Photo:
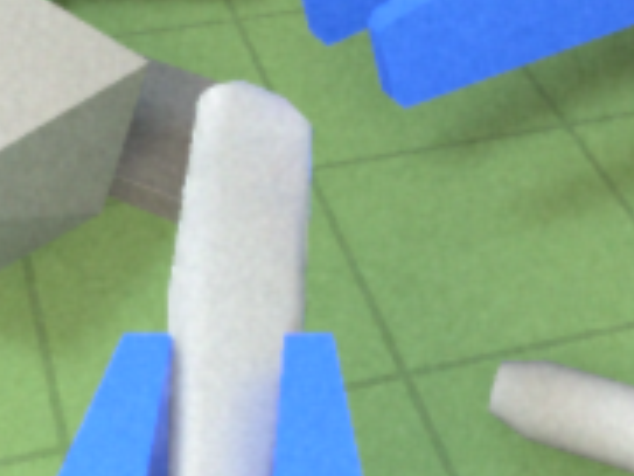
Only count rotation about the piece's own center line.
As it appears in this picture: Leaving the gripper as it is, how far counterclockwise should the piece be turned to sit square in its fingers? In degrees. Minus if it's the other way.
28
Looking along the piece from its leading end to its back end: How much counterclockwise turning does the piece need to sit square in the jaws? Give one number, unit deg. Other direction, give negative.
-28
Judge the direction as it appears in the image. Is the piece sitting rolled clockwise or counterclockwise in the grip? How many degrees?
clockwise, 28°
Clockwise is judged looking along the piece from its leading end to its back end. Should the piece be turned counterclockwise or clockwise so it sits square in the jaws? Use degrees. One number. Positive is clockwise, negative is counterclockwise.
28
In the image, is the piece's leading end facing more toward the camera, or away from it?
away
